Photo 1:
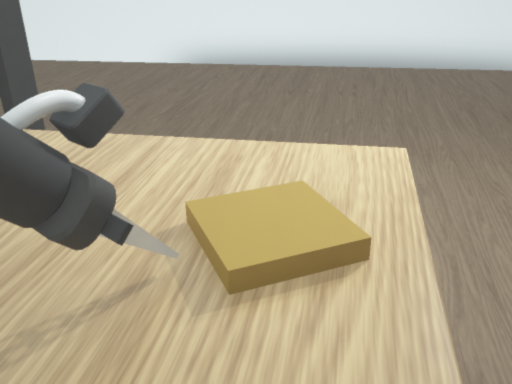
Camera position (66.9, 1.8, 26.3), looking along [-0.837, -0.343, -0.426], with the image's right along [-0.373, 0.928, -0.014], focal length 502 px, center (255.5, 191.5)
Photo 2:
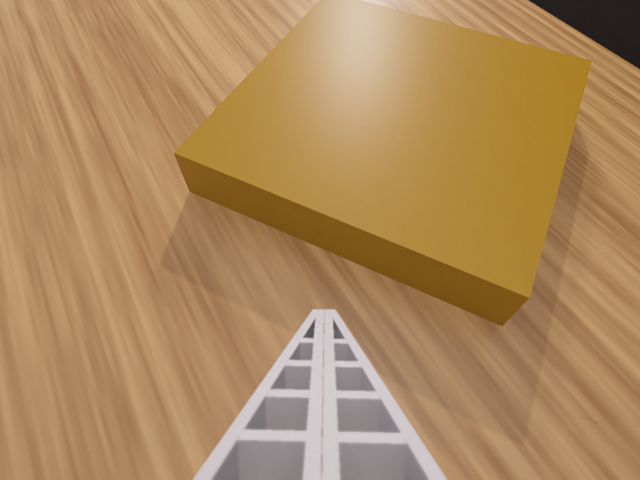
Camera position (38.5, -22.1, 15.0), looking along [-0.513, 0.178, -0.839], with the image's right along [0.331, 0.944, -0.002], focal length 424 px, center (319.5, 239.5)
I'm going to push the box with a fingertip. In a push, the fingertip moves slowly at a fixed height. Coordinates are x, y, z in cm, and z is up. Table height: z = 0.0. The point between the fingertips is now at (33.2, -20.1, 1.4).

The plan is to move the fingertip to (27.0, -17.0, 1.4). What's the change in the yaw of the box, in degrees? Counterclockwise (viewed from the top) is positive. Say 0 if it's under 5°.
-8

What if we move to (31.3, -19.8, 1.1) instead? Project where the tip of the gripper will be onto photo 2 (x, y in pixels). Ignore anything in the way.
(314, 271)

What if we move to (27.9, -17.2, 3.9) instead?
(352, 139)

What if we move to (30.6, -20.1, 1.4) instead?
(300, 254)

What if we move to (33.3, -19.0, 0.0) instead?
(353, 325)
